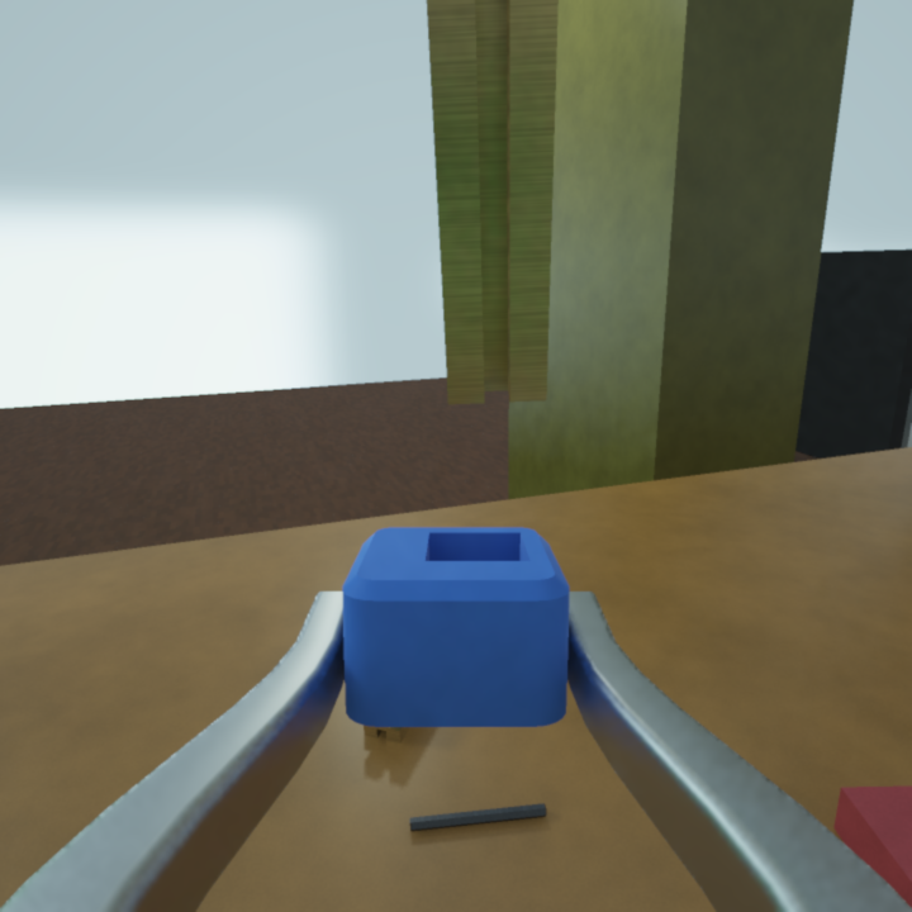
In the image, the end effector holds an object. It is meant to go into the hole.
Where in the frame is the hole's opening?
(476, 546)
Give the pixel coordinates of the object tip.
(494, 382)
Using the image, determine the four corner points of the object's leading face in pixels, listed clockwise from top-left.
(448, 366), (535, 362), (546, 400), (448, 404)
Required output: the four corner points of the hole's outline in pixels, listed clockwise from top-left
(429, 532), (520, 532), (530, 561), (425, 561)
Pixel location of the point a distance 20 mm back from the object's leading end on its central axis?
(492, 257)
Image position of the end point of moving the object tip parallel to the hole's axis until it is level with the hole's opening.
(493, 545)
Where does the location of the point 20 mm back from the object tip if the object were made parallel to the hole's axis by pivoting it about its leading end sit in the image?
(495, 254)
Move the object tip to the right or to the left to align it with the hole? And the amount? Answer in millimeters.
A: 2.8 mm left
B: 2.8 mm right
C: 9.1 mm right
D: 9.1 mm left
A
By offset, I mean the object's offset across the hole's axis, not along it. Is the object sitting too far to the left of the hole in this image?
No
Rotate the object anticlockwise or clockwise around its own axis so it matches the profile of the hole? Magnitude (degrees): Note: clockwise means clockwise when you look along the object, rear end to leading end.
0 degrees
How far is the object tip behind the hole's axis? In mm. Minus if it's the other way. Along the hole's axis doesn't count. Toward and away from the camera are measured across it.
0.3
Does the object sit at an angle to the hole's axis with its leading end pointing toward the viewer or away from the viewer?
away
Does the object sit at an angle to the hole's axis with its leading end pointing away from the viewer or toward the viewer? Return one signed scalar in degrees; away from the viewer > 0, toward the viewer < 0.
22
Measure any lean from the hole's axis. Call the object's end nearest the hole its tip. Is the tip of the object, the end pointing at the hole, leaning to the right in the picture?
Yes
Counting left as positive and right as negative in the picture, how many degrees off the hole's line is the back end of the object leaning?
2°
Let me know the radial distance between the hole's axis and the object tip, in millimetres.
2.8 mm
